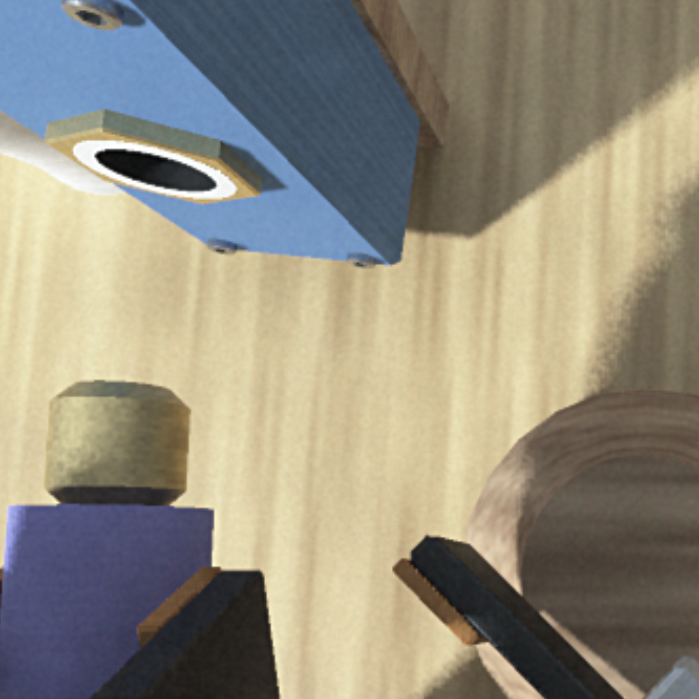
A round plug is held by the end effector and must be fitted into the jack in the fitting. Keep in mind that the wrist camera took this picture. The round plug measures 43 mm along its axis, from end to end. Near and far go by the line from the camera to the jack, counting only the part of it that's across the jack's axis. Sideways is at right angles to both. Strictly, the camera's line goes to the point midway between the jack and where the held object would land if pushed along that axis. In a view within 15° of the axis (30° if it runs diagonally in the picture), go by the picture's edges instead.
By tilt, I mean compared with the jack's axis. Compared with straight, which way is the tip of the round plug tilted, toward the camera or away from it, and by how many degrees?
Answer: Away from the camera, 3°
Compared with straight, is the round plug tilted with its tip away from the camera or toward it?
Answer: It's tilted with its tip away from the camera.
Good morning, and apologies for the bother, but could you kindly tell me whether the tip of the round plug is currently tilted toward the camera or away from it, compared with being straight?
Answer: Away
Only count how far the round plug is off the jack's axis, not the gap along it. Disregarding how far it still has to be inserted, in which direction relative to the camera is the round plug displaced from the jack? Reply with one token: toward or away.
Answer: toward
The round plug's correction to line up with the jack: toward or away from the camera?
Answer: Away
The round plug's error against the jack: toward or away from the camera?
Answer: Toward
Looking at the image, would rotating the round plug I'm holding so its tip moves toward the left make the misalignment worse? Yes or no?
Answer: Yes
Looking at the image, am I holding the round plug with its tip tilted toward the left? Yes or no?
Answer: Yes
